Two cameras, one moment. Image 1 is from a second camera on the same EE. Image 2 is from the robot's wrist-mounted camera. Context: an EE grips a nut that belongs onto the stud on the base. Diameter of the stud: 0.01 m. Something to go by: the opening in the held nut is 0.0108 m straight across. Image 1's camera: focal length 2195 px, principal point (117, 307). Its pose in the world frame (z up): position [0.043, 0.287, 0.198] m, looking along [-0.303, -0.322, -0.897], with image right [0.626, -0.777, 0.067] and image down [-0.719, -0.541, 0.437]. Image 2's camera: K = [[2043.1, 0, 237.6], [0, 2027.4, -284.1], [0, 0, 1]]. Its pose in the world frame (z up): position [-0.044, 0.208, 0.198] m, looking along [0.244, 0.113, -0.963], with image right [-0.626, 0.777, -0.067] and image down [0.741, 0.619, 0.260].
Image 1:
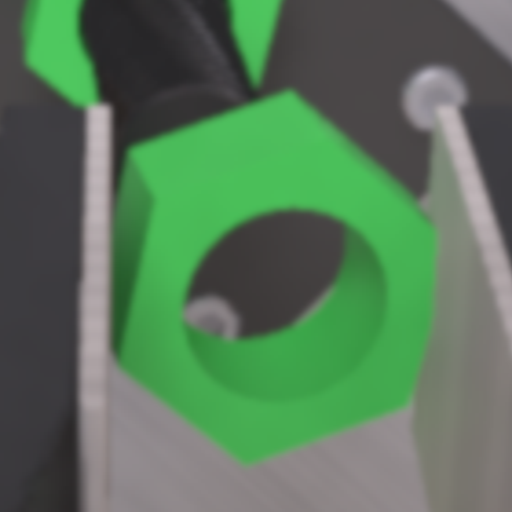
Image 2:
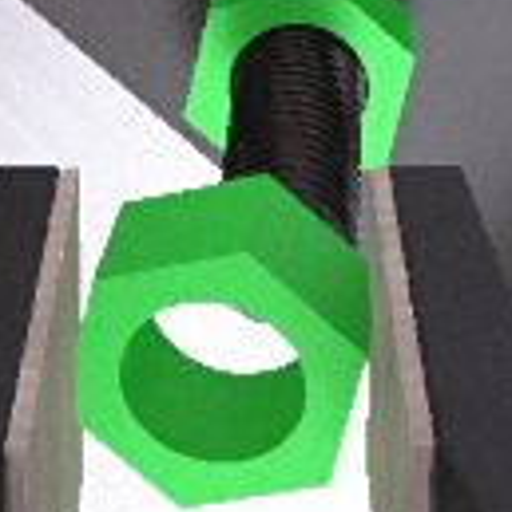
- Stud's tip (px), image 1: (193, 166)
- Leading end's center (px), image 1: (251, 249)
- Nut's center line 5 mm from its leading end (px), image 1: (271, 282)
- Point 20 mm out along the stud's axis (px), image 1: (233, 320)
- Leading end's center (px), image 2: (235, 297)
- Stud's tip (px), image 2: (282, 264)
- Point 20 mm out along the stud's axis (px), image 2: (265, 452)
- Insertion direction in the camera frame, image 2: [0.07, -0.26, 0.96]
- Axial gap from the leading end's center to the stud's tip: 7.4 mm
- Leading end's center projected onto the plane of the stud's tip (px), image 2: (243, 236)
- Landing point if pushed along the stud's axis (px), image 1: (235, 196)
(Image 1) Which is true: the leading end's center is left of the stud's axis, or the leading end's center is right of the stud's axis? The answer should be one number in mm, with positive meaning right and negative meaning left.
1.9
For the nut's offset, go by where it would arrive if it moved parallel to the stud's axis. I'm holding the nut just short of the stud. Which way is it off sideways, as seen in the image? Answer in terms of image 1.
Right.
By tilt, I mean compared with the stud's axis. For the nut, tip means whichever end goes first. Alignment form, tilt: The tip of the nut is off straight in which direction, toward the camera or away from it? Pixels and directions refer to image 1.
The tip is off straight by 2.4° away from the camera.
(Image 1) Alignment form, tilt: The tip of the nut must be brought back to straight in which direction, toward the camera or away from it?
The tip must be brought back 2.4° toward the camera.
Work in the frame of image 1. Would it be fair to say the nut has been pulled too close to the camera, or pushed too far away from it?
pushed
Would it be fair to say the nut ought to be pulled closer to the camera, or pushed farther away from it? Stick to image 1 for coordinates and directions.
pulled
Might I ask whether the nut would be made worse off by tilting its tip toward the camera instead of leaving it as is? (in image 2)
Yes
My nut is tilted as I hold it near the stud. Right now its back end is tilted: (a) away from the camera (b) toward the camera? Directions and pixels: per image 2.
a
